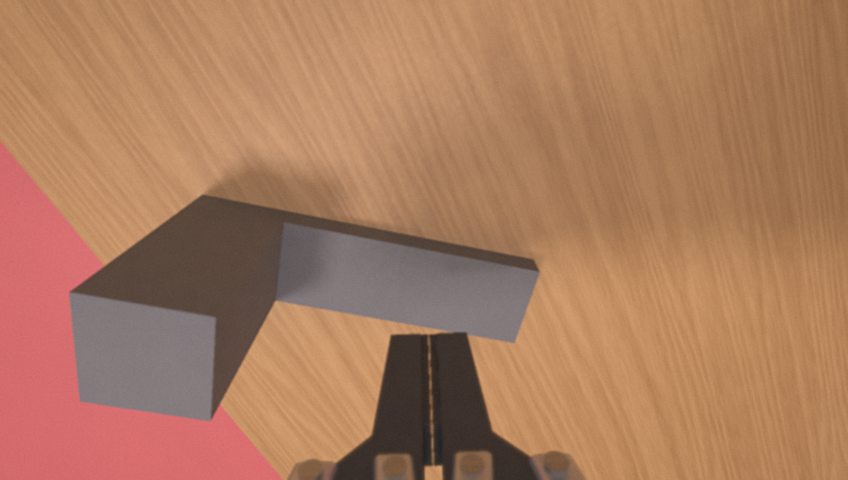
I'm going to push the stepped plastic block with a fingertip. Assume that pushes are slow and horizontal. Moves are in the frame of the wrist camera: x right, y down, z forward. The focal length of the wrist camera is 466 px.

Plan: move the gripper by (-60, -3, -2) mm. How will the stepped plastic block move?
It slides along with almost no turn.
